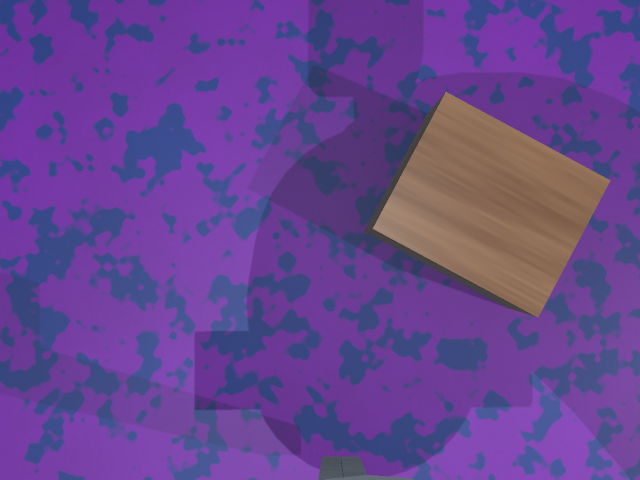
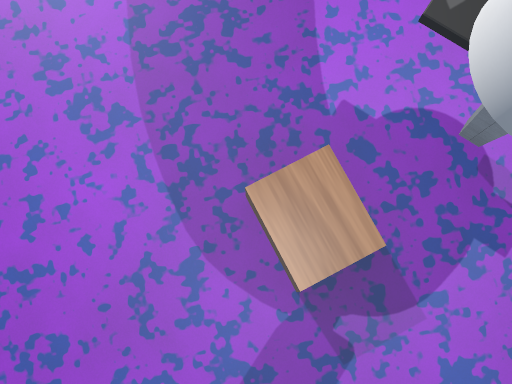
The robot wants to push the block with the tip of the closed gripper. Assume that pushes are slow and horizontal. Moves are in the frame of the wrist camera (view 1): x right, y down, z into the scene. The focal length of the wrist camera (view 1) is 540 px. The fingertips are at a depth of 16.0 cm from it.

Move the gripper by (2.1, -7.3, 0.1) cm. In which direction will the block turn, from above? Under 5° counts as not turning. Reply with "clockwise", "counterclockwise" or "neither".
clockwise
